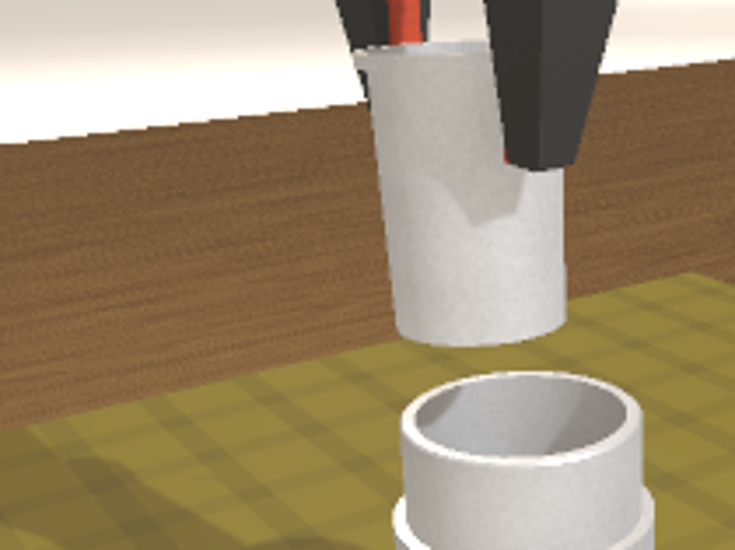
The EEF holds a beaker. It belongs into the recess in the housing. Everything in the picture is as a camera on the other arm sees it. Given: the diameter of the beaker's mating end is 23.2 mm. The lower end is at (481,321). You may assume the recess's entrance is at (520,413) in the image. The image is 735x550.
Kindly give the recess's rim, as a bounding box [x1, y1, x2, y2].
[414, 375, 626, 457]

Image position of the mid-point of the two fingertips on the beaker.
(462,142)

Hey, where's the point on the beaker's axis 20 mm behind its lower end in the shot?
(471,176)

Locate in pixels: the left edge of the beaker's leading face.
(396,326)

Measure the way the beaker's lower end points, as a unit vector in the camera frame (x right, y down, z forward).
[0.04, 0.94, 0.33]

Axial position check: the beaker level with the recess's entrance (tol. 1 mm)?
no

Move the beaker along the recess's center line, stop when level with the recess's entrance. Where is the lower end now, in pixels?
(486,429)

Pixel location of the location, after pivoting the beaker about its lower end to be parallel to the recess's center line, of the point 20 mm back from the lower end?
(474,177)

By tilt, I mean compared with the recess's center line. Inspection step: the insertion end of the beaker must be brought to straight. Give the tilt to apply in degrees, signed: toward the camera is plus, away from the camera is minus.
-3.1°

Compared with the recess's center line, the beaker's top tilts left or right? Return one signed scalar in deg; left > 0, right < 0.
+1.0

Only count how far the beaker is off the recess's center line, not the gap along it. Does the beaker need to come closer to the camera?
No.

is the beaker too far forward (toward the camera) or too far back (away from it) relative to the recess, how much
too far forward, 5.2 mm
